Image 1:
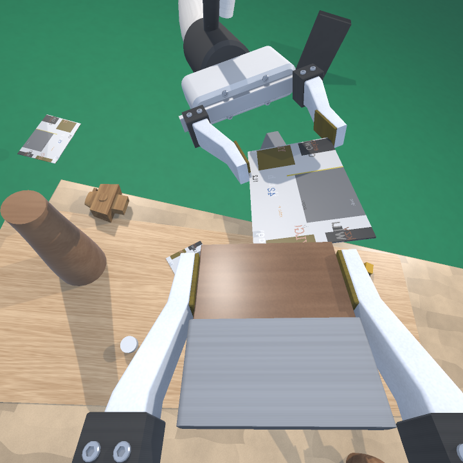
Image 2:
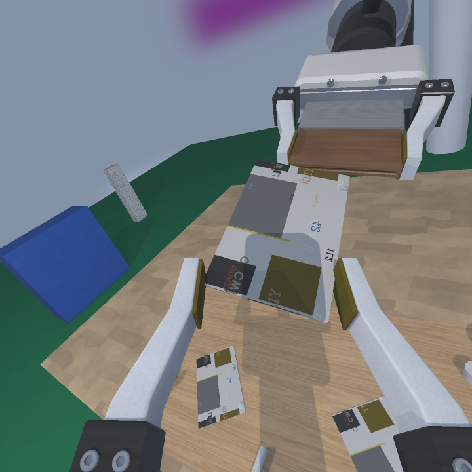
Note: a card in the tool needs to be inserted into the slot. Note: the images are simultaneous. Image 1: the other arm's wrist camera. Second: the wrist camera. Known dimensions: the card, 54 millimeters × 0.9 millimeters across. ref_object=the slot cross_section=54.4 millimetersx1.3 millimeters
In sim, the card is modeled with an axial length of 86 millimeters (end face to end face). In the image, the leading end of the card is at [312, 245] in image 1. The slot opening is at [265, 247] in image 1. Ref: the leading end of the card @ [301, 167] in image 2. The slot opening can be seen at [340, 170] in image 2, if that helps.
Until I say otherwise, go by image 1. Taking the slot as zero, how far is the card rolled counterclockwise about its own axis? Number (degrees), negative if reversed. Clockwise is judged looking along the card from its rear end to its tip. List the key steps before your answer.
Across its tip, its midline runs from [256, 251] to [372, 238]
Matched to the slot, that would run from [256, 246] to [370, 244]
So it's rolled about 9° clockwise
=> -9

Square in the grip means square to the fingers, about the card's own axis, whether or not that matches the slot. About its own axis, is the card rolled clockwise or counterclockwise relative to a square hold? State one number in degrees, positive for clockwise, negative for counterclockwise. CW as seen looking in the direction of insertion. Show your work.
Across its tip, its midline runs from [256, 251] to [372, 238]
Square in the fingers, that would run from [256, 252] to [373, 237]
So it's rolled about 1° counterclockwise
=> -1

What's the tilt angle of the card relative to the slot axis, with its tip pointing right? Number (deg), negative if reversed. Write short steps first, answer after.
Tip at [312, 245]
50 mm back along its center line: [295, 177]
If it were straight, that would be at [295, 177]
The difference has a component of 0.0 px left
At about 1.78 px/mm, that's 0.0 / 1.78 = 0.0 mm
Its rear end leans asin(0.0 / 50) = 0° that way
=> 0
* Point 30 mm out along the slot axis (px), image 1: [261, 202]
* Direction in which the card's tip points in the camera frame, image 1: [-0.01, 0.75, -0.66]
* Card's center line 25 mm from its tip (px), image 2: [292, 198]
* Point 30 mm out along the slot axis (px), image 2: [333, 209]
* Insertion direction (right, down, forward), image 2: [0.32, -0.79, 0.53]
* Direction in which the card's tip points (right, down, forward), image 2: [0.32, -0.79, 0.53]
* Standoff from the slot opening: 0.2 mm
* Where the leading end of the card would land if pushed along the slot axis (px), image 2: [301, 167]
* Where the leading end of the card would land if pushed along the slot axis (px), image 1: [312, 245]
